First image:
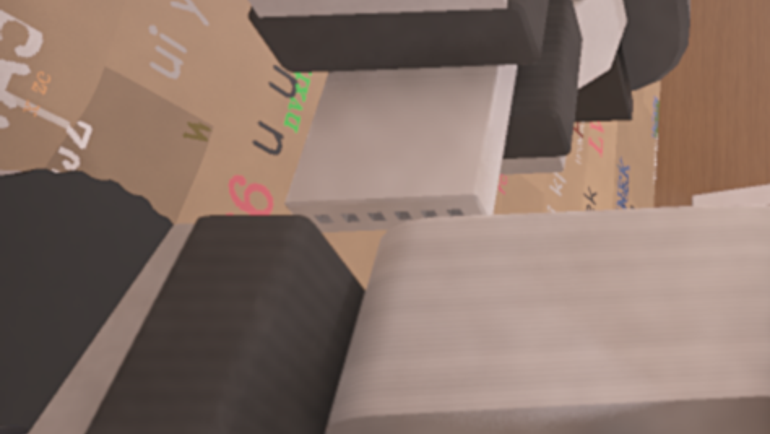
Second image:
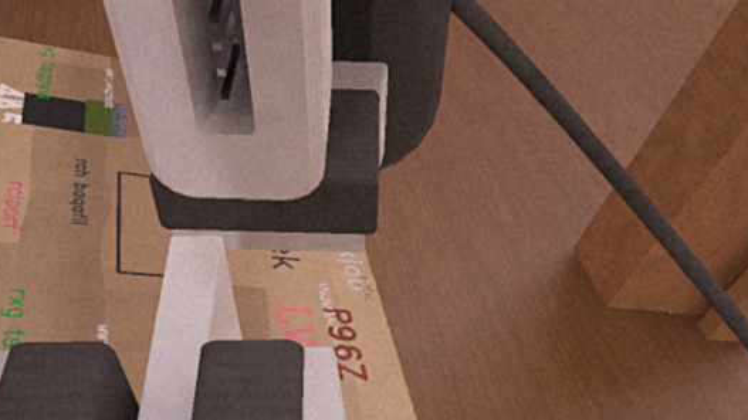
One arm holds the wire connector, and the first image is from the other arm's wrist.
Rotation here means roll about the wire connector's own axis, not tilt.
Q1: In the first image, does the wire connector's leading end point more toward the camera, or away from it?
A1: Toward
